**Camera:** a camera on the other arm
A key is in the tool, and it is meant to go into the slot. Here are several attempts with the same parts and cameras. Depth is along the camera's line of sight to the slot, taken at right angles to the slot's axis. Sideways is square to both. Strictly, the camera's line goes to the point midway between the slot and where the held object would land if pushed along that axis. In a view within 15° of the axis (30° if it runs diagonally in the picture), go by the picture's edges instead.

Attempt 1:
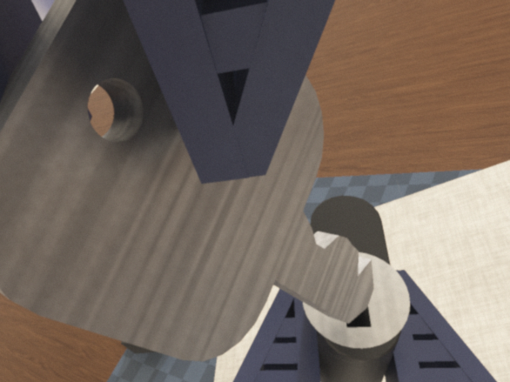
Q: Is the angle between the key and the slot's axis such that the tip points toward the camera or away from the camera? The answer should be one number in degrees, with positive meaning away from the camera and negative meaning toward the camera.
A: 12
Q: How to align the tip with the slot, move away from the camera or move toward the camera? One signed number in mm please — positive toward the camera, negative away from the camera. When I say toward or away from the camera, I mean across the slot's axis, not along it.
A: -2.3
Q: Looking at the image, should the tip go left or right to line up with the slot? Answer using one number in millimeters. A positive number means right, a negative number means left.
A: -0.7
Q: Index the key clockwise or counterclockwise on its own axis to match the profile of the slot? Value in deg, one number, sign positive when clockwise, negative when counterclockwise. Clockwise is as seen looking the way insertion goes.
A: -30
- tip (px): (360, 294)
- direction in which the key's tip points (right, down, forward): [0.61, 0.42, 0.67]

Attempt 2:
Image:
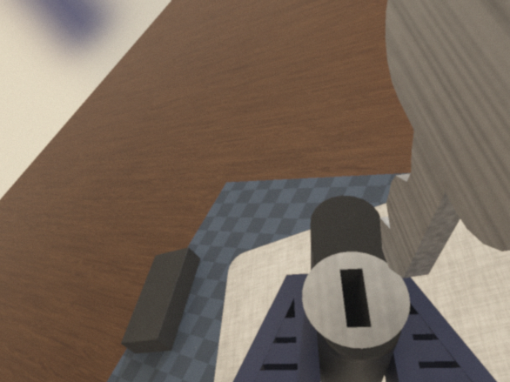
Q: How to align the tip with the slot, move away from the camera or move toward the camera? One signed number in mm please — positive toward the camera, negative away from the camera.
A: 1.6
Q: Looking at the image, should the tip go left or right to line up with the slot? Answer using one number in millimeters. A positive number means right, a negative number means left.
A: -4.0
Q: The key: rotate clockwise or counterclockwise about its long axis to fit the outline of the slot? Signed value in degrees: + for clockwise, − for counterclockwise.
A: 9
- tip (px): (397, 257)
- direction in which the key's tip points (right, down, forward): [0.07, 0.58, 0.81]

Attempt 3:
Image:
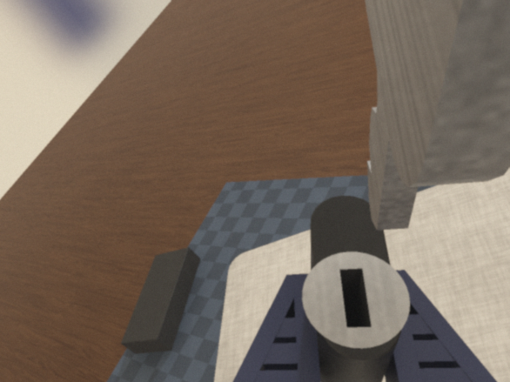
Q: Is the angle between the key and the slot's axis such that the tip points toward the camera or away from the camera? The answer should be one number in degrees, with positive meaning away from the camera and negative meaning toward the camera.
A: 5
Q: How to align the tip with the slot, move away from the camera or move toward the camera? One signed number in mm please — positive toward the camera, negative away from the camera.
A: 0.9
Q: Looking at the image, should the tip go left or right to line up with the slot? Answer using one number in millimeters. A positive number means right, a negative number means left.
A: -1.5
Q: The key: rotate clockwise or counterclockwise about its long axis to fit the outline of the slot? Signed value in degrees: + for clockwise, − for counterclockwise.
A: -1
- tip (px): (384, 208)
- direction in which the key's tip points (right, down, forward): [0.19, 0.52, 0.83]

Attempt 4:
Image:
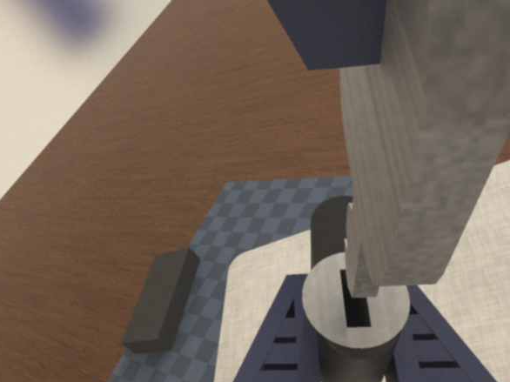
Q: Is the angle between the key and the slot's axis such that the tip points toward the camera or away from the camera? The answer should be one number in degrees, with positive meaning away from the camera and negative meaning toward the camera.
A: 0
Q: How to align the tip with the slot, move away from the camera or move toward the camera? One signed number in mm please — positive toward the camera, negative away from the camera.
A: 0.0
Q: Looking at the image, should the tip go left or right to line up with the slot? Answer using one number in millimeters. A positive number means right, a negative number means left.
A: 0.0
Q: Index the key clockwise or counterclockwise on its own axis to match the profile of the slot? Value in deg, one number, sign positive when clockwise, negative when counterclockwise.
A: 0
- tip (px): (357, 277)
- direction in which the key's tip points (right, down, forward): [0.14, 0.58, 0.80]

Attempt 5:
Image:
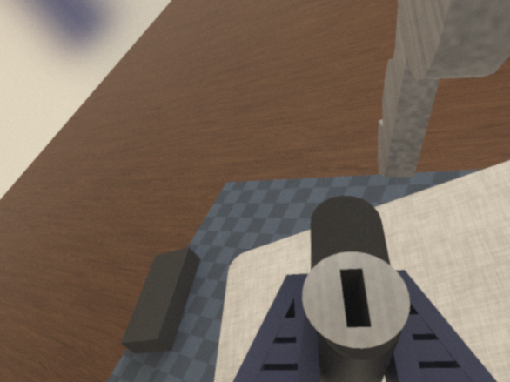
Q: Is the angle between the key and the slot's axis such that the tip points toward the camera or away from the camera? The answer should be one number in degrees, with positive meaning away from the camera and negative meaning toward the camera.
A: 0
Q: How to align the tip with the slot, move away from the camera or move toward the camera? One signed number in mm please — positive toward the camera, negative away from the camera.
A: 7.1
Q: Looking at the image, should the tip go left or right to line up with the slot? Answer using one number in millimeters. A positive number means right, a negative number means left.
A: -1.5
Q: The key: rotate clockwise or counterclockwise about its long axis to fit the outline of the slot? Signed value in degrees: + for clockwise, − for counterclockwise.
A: -5
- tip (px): (391, 164)
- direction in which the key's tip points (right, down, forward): [0.14, 0.58, 0.80]

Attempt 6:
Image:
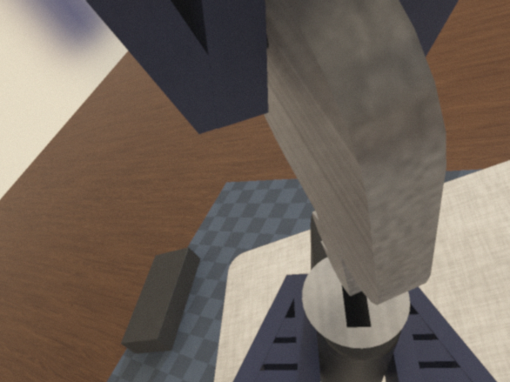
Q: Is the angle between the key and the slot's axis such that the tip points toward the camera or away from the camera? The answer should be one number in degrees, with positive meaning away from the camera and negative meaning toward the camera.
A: 7
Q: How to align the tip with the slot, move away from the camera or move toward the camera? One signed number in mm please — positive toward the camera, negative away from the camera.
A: 0.4
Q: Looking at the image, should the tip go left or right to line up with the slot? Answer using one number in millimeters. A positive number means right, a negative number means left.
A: 1.4
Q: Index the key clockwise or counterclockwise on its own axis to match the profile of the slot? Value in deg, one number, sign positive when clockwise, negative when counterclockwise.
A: 20
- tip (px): (347, 271)
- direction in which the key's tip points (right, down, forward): [0.29, 0.49, 0.82]

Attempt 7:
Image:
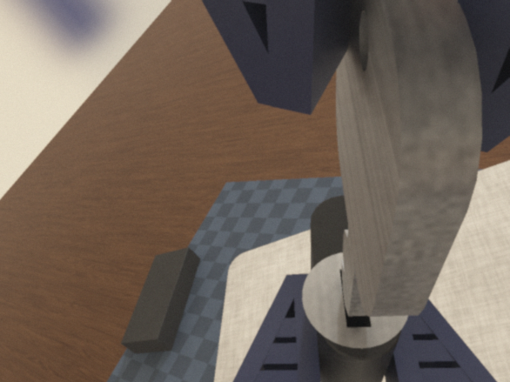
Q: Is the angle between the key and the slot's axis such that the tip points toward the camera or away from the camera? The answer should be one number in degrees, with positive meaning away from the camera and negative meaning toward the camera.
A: 0
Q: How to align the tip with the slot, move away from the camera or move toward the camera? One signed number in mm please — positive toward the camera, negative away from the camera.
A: 0.1
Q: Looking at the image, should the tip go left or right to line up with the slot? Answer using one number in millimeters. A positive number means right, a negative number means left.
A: 0.1
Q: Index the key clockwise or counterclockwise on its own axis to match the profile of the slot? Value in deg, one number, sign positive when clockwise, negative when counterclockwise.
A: 0
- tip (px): (354, 295)
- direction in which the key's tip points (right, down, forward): [0.14, 0.58, 0.80]

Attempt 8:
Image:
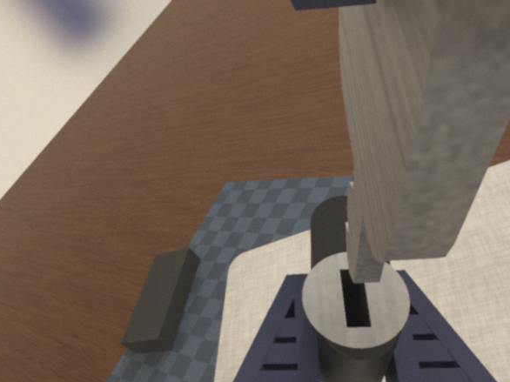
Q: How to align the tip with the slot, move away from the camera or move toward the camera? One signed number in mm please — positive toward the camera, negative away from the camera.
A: -0.2
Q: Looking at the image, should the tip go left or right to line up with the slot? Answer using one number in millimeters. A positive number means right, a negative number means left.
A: 0.1
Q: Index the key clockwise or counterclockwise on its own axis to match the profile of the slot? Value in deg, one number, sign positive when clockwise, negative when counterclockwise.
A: 0
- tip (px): (359, 262)
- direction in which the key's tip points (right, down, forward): [0.15, 0.58, 0.80]
